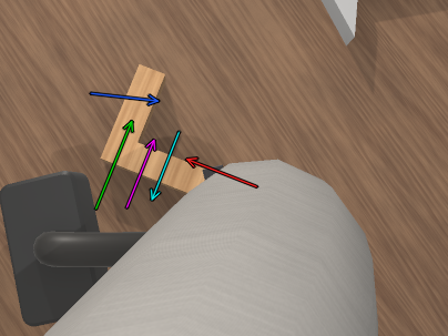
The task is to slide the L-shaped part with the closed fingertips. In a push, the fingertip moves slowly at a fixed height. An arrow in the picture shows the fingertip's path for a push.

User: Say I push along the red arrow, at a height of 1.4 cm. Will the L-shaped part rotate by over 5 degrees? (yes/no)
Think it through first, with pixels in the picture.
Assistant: The push goes from [256, 186] to [187, 159].
In the picture, it goes mostly left.
The center of mass is at [153, 144].
The push's line passes through the center of mass.
Pushing left, through the center of mass, slides it with almost no turn.
Answer: no
